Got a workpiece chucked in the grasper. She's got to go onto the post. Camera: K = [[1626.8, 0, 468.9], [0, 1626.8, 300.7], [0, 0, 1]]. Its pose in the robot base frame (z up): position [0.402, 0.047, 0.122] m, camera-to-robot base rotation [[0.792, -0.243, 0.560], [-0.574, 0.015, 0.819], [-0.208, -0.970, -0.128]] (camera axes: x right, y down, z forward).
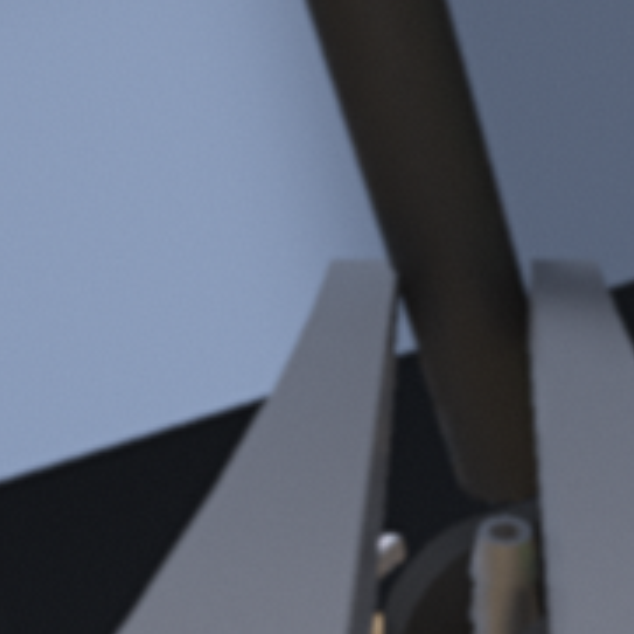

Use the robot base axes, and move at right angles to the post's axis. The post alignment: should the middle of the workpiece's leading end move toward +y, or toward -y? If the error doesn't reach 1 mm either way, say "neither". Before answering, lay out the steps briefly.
Move to the right ≈ -0.8 mm, along [0.77, -0.59, -0.22]
Move further from the camera ≈ -2.5 mm, along [0.63, 0.73, 0.26]
y: -0.8 × -0.59 + -2.5 × 0.73 = -1.4 mm
Answer: -y

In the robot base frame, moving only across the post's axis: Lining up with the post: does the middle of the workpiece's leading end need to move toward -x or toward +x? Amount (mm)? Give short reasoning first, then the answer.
Move to the right ≈ -0.8 mm, along [0.77, -0.59, -0.22]
Move further from the camera ≈ -2.5 mm, along [0.63, 0.73, 0.26]
x: -0.8 × 0.77 + -2.5 × 0.63 = -2.2 mm
Answer: 2.2 mm -x

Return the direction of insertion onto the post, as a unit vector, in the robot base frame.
[0.00, 0.34, -0.94]

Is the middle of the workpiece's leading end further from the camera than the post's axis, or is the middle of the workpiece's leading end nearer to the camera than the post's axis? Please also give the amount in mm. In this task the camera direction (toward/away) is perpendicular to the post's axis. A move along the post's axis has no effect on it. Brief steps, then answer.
Leading end at (514, 466), post at (505, 531)
Gap along the axis ≈ 5.6 mm
Pushed straight on, it lands at (514, 517)
Its miss has a component of 13.8 px further from the camera
Scale that way ≈ 5.53 px/mm
Offset = 13.8 / 5.53 = 2.5 mm
Answer: 2.5 mm further

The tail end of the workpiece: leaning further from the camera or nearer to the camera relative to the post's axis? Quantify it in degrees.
9° nearer

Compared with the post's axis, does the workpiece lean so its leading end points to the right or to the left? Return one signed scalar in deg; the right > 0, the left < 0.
14

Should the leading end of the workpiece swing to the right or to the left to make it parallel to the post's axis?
left

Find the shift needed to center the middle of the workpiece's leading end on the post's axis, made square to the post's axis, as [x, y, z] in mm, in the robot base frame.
[-2.2, -1.3, -0.5]

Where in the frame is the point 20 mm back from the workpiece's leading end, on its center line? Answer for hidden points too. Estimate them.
(463, 291)

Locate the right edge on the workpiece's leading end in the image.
(571, 455)

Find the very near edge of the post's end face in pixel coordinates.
(504, 545)

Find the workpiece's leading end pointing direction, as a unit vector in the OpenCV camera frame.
[0.24, 0.82, 0.52]

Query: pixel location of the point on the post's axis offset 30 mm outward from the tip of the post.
(508, 234)

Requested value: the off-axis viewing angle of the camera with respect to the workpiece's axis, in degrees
53

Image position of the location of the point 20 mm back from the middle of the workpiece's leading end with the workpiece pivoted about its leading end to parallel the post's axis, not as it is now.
(517, 269)
